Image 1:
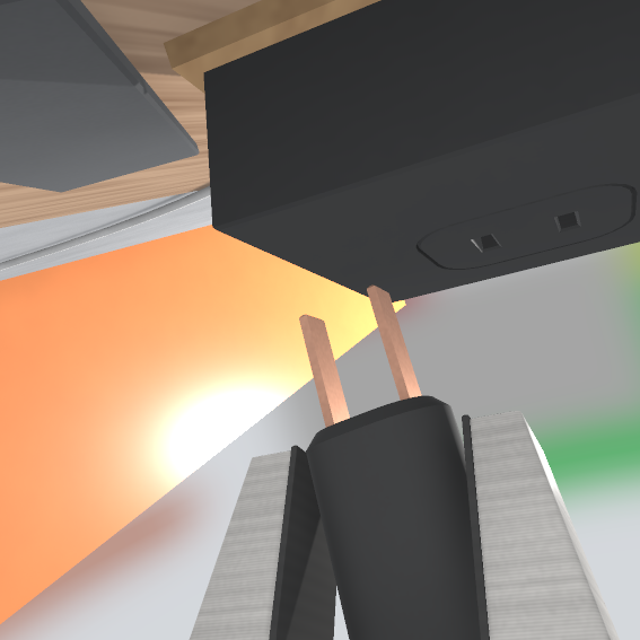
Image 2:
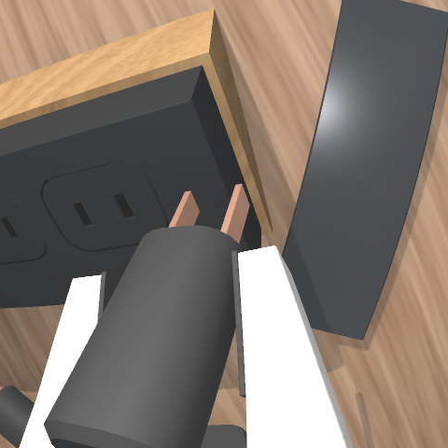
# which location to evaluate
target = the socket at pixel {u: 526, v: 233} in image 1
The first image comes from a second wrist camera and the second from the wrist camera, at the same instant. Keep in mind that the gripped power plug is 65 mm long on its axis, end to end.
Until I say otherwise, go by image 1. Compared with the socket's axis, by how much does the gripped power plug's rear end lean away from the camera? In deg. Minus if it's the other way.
-3
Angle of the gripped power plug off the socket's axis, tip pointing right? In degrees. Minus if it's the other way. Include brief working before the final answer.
Tip at (343, 303)
30 mm back along its center line: (397, 491)
If it were straight, that would be at (369, 497)
The difference has a component of 29.4 px right
At about 6.7 px/mm, that's 29.4 / 6.7 = 4.4 mm
Its rear end leans asin(4.4 / 30) = 8° that way, so its tip points left
Answer: -8
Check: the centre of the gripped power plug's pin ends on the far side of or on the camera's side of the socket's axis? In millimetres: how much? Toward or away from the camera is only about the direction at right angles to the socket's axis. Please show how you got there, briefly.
Image 1: tip at (343, 303), socket at (526, 233)
Image 2: tip at (217, 197), socket at (102, 210)
Let g be the gap along the axis, d the offset away from image 1's camera, and s the offset to the right in image 1
s ≈ -30.9 mm
In image 1 it looks 4.2 mm out along the axis: 0.96 g + 0.29 d + 0.05 s = 4.2
In image 2 it looks -14.1 mm out along the axis: 0.66 g - 0.64 d + 0.39 s = -14.1
Solving: g = 3.8 mm, d = 7.1 mm
Answer: Far side, 7.1 mm
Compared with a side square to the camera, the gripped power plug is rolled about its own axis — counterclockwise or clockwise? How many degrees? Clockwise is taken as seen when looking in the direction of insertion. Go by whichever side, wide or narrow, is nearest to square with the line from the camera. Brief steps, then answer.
Across its tip, its midline runs from (307, 319) to (381, 287)
Square to the camera, that would run from (302, 315) to (384, 291)
So it's rolled about 21° counterclockwise
Answer: Counterclockwise, 21°
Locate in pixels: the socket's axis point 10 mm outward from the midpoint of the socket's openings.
(542, 295)
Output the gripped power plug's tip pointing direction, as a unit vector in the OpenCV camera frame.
[-0.29, -0.87, 0.40]
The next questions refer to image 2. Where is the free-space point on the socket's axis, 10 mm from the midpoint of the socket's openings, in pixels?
(91, 234)
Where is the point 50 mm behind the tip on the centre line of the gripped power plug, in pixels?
(144, 385)
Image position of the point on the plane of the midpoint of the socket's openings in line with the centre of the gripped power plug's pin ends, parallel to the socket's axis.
(218, 188)
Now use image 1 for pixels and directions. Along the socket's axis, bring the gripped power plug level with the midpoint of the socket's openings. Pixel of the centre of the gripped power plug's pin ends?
(340, 281)
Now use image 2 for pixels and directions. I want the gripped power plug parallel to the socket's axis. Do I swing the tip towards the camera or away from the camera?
Away
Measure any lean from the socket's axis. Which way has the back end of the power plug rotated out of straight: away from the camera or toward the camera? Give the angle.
Away from the camera, 6°
